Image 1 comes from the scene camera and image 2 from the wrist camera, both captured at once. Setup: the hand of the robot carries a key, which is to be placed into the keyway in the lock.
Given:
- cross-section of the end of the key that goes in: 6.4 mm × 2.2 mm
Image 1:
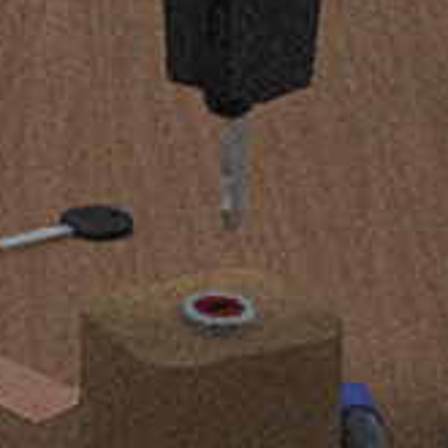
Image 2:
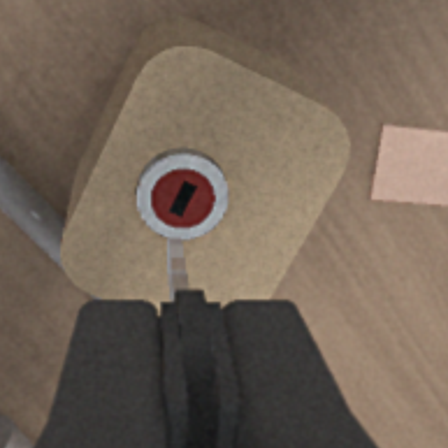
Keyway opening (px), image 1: [218, 306]
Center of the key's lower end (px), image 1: [230, 230]
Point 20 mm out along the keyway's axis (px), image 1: [220, 225]
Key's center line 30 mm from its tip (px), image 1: [233, 107]
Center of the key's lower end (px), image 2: [173, 243]
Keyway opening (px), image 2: [182, 198]
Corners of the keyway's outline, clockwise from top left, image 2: [184, 179], [198, 186], [181, 217], [167, 211]
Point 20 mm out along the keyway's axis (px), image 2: [189, 242]
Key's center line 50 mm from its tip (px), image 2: [195, 439]
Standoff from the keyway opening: 19.3 mm
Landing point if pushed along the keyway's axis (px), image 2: [169, 201]
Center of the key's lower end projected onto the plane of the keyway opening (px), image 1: [229, 309]
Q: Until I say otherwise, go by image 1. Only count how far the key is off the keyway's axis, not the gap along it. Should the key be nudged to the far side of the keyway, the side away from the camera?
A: Yes
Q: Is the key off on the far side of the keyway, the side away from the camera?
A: No
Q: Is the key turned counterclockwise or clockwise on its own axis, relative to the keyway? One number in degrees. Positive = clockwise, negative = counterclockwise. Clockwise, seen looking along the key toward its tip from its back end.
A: -25
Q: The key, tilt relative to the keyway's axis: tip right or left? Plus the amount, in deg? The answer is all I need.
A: 0°
